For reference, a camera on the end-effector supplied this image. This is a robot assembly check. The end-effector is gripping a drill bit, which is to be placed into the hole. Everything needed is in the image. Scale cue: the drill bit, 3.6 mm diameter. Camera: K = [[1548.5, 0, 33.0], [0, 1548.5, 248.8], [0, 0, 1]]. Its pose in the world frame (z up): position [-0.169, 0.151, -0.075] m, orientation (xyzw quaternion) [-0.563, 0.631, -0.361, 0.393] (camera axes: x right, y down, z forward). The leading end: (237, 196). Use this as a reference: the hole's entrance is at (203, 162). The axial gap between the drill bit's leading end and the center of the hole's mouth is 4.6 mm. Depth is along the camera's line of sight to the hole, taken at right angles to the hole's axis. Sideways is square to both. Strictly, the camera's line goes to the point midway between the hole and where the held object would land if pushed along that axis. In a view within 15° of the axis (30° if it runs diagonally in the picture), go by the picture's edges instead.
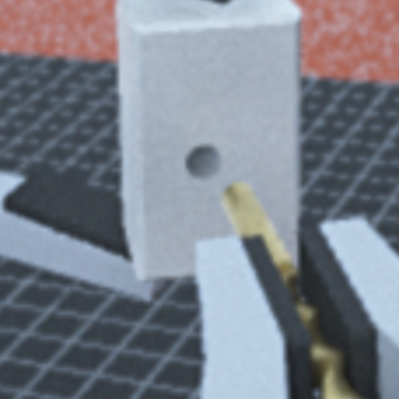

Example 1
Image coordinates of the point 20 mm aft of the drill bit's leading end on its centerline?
(274, 267)
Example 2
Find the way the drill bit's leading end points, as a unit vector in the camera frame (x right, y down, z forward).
[-0.05, -0.37, 0.93]
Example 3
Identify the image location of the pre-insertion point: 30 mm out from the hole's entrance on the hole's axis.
(255, 274)
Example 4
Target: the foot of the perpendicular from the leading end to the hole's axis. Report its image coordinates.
(210, 177)
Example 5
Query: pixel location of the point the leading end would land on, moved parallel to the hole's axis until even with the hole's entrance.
(230, 181)
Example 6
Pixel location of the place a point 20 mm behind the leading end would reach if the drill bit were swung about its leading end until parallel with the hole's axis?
(274, 272)
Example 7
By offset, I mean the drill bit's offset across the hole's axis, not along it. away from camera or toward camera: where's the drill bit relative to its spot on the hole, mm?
away from camera, 3 mm
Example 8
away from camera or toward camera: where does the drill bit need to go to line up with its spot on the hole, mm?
toward camera, 3 mm
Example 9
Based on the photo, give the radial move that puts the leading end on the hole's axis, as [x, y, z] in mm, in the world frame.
[0.1, 2.8, 2.6]
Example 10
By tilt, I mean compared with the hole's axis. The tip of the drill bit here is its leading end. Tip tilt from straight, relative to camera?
2° away from the camera.
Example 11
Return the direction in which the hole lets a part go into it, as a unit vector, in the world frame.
[1.00, 0.00, -0.04]
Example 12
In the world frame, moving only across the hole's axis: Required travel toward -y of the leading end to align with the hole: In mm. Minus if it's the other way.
-3
